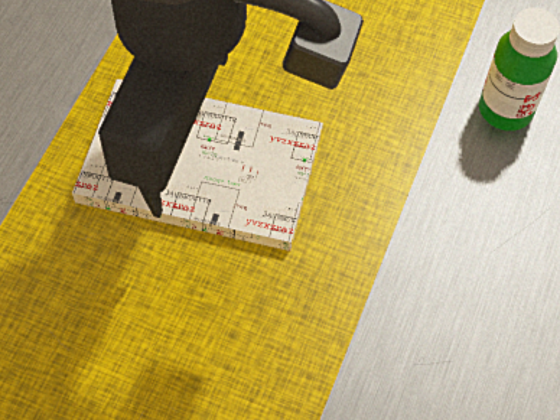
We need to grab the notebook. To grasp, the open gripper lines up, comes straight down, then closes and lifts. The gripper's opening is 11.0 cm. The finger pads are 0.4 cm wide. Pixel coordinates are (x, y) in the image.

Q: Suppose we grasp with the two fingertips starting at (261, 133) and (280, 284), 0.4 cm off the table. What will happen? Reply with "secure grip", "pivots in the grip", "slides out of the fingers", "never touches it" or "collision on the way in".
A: collision on the way in
